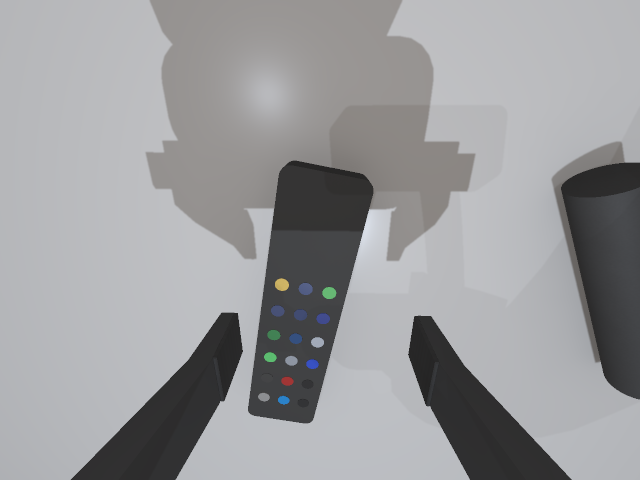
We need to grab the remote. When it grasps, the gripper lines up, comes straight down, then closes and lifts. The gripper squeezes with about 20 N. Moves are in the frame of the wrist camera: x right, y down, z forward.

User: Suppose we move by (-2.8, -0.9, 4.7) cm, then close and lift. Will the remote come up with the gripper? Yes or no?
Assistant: No

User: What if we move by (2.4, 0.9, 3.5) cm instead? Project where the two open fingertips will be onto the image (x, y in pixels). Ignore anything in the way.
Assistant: (306, 327) and (434, 329)

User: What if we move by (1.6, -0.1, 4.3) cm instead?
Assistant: (292, 304) and (414, 306)

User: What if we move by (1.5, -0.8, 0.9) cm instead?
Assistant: (283, 305) and (441, 308)

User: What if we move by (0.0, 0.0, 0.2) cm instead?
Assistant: (242, 330) and (409, 333)

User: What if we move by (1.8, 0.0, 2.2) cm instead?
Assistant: (293, 316) and (435, 319)
